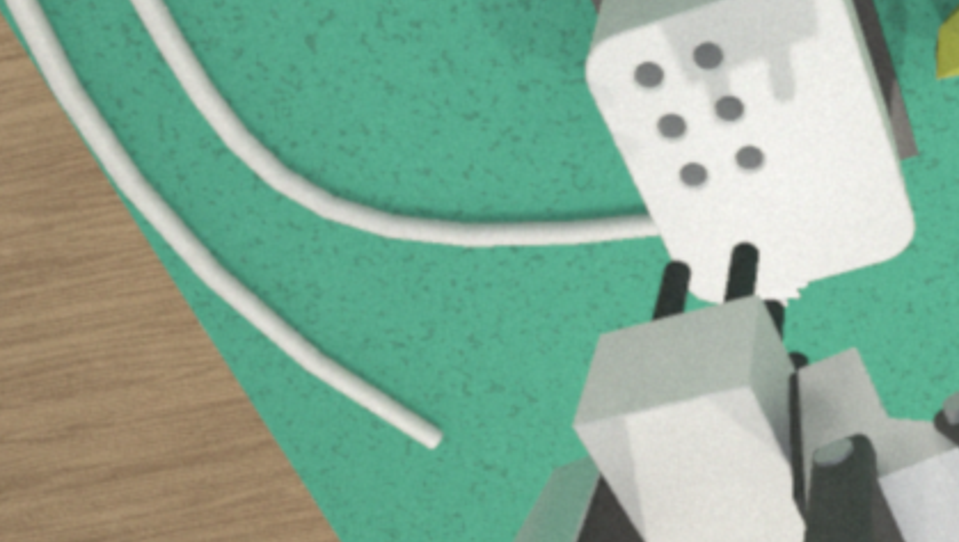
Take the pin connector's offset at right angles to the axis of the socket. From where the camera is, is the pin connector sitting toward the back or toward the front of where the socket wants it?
back
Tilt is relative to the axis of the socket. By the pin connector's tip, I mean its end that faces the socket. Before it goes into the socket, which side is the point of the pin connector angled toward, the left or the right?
It's angled toward the right.
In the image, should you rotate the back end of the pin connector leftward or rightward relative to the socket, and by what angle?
Rightward, 5°
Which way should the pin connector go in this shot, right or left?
It should go left.
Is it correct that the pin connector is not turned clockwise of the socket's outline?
Yes
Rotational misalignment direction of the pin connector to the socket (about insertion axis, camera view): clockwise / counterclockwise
counterclockwise
